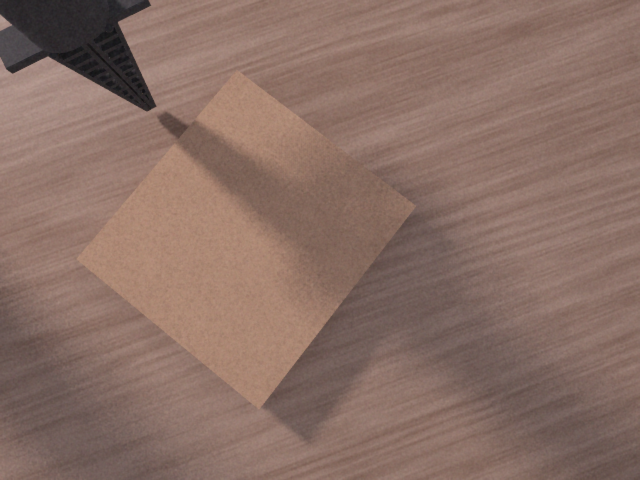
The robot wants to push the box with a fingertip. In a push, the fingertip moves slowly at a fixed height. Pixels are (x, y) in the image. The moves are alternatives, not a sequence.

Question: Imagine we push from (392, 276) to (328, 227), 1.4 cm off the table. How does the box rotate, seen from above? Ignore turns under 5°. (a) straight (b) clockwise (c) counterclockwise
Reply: c

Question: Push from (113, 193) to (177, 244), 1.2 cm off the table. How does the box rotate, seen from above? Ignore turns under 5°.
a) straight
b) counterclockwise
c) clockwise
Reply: b

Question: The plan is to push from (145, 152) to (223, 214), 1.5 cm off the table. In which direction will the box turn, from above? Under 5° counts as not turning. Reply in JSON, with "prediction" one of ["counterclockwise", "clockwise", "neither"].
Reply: {"prediction": "neither"}
